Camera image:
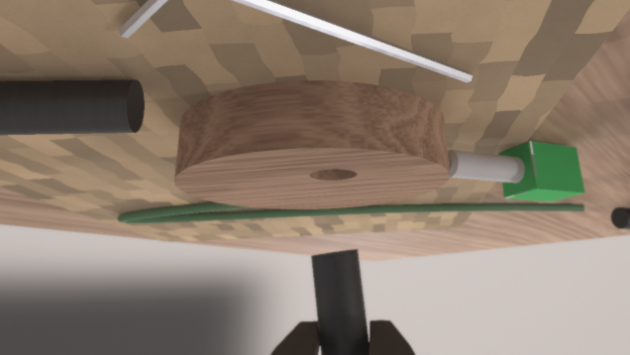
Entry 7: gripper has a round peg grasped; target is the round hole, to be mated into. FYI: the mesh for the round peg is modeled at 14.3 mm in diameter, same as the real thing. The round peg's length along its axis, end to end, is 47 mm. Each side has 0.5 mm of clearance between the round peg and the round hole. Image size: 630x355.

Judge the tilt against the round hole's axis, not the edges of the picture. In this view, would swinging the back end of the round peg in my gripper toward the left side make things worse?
No

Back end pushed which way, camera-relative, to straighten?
Toward the camera.

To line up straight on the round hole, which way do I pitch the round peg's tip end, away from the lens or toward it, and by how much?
Away from the lens, 8°

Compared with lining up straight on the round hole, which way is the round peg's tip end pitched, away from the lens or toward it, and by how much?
Toward the lens, 8°
